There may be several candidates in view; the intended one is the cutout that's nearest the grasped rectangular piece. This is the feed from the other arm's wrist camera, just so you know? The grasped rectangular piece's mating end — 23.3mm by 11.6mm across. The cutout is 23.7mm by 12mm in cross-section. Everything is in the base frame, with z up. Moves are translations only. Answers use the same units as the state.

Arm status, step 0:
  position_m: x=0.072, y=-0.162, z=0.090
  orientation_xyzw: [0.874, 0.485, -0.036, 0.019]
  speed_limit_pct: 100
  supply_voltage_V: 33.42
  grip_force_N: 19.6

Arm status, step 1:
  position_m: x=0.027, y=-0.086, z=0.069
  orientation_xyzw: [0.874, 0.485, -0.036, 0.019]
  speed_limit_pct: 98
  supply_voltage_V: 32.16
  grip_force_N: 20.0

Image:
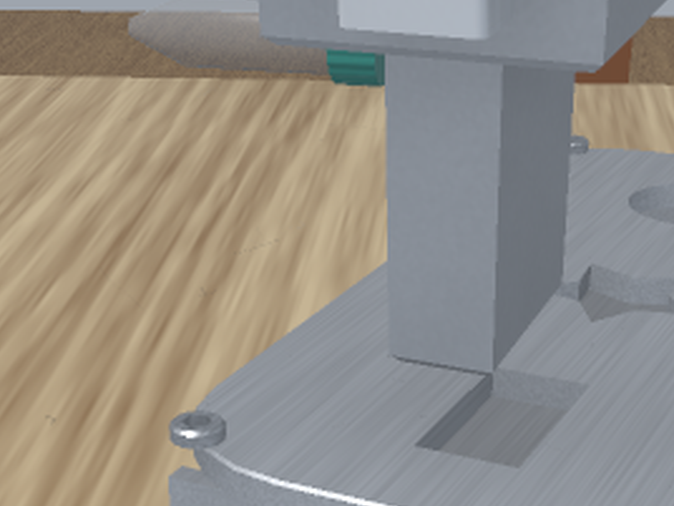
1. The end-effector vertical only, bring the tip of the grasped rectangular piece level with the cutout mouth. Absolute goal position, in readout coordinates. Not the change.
x=0.027, y=-0.086, z=0.059
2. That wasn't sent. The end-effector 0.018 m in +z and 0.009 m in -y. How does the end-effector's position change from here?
x=0.000, y=-0.009, z=0.018
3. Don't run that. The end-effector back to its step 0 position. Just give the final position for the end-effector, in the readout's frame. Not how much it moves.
x=0.072, y=-0.162, z=0.090
